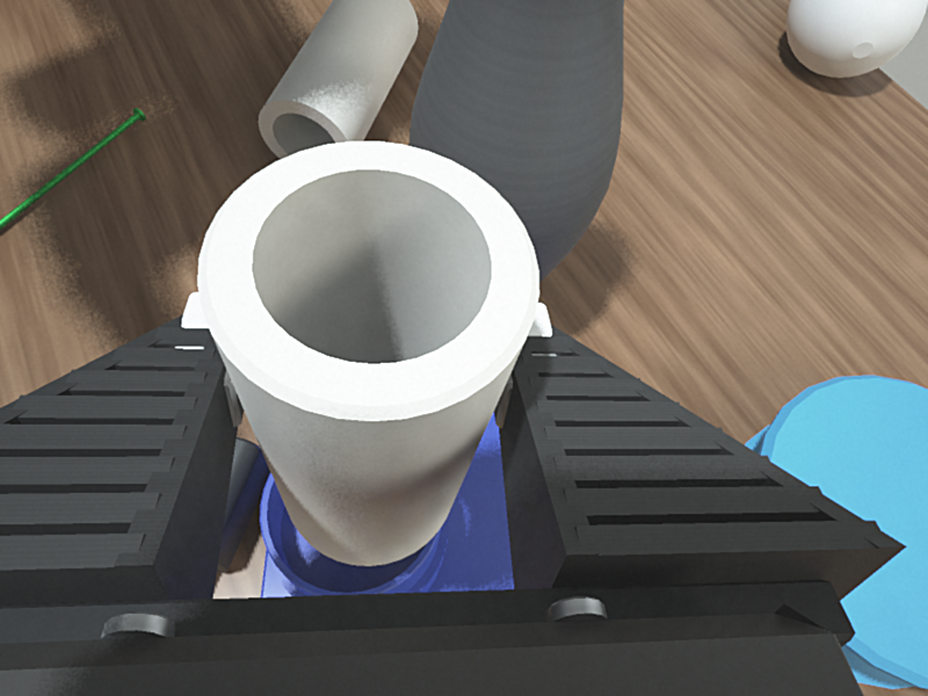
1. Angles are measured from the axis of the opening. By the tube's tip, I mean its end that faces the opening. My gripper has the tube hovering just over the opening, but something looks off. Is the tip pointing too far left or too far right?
Too far left.
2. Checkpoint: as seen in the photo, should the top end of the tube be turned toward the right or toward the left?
left
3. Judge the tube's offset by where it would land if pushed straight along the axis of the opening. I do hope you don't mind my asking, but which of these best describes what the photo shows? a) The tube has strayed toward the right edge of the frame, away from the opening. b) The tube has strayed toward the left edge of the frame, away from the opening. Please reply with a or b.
a
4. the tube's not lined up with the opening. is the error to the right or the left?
to the right
